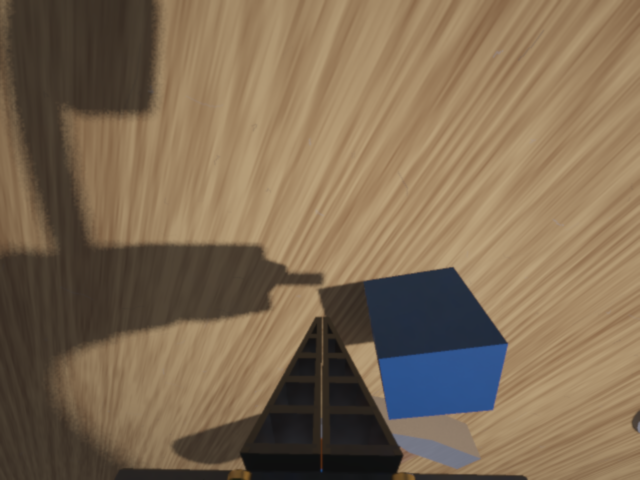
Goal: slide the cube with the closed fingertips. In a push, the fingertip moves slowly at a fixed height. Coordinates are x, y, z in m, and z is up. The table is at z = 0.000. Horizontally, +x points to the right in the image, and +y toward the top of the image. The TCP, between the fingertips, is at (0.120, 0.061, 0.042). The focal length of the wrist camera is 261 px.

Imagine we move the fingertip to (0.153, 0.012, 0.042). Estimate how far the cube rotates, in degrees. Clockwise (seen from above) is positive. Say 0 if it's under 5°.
-13

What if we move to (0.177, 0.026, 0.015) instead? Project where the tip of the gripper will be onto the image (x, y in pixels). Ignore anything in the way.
(420, 329)

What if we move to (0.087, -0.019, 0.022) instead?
(270, 383)
